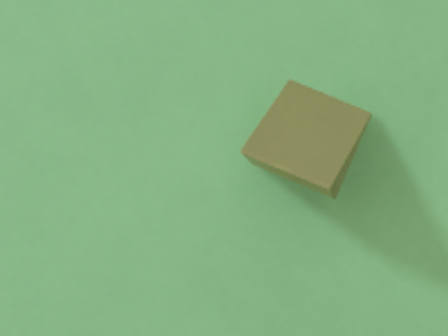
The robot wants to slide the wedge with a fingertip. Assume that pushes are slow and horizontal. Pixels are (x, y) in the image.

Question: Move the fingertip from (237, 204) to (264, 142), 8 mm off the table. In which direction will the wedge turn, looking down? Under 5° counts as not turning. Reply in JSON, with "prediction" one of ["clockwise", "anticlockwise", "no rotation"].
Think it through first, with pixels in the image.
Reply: In the image, it goes mostly up.
The center of mass is at (304, 147).
The push's line passes left of the center of mass.
Pushing up, left of the center of mass, turns it clockwise.
Answer: {"prediction": "clockwise"}
